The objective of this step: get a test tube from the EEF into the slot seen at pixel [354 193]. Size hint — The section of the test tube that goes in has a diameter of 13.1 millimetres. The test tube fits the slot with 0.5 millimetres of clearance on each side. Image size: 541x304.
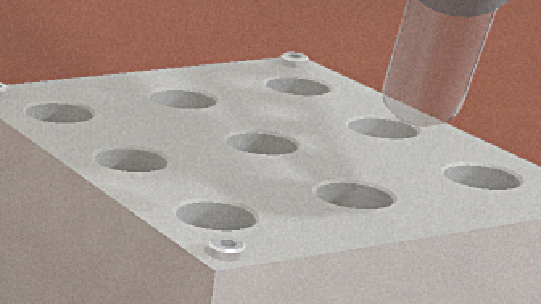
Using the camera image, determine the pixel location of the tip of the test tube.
(421, 98)

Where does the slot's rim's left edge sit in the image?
(315, 188)

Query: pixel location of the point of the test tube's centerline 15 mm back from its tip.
(442, 34)

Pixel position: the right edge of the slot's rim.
(393, 199)

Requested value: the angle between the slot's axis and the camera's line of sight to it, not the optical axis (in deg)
70.3

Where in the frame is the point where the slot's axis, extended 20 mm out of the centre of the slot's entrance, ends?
(374, 85)

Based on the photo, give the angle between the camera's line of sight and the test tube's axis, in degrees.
41.4

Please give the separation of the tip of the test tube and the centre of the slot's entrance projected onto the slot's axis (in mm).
22.6

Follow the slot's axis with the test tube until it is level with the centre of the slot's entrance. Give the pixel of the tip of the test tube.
(395, 226)

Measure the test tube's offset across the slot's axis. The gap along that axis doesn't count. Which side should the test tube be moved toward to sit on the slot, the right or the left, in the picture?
left

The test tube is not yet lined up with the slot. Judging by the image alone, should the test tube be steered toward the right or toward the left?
Toward the left

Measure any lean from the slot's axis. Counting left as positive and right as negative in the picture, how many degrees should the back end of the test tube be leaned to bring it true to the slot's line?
3.7°

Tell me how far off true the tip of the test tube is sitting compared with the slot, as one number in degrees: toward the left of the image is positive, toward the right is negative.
3.7°

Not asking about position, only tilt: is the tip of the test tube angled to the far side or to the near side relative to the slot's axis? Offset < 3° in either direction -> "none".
far side

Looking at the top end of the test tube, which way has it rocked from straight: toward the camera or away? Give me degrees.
Toward the camera, 32.8°

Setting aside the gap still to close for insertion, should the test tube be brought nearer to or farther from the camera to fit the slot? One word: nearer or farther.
farther

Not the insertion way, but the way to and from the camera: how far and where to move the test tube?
13.5 mm farther from the camera
